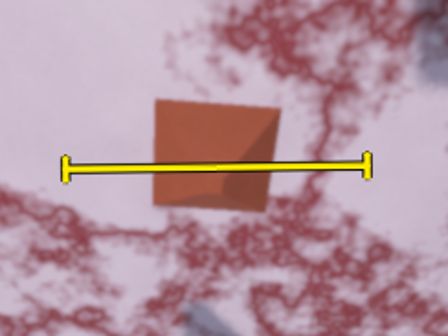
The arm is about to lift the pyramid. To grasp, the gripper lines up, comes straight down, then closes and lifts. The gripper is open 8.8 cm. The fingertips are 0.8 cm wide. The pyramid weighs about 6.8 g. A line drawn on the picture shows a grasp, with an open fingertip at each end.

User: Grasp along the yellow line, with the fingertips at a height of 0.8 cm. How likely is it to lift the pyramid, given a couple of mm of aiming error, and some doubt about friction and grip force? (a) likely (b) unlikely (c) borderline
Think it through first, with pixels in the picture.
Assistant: Open fingertips: (65, 169) and (367, 165)
Way in: clear.
The fingers overlap it by 0.7 cm from their tips.
They meet a corner or a slope.
That's too steep for friction to hold.
Answer: b
